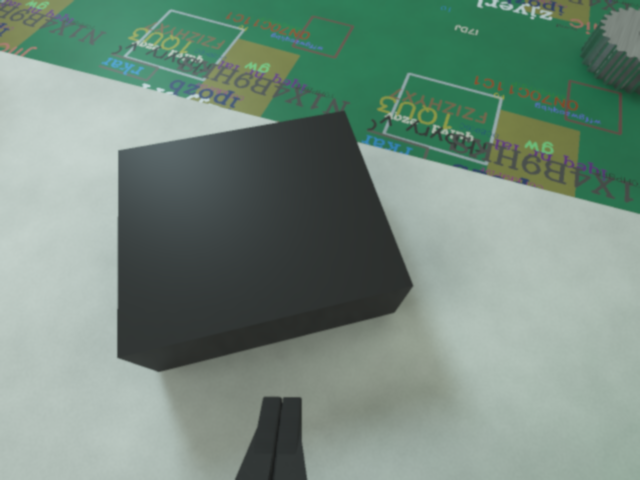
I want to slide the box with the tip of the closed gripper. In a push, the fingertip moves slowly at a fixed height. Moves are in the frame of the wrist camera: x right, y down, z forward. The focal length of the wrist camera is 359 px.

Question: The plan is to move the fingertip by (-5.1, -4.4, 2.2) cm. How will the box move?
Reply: It slides, and turns clockwise by about 30° (seen from above).
